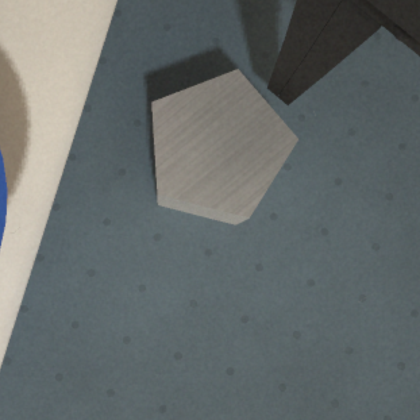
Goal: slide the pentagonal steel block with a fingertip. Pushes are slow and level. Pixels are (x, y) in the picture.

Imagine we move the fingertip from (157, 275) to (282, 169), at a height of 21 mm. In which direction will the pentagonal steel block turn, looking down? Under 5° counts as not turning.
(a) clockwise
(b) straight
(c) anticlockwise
c
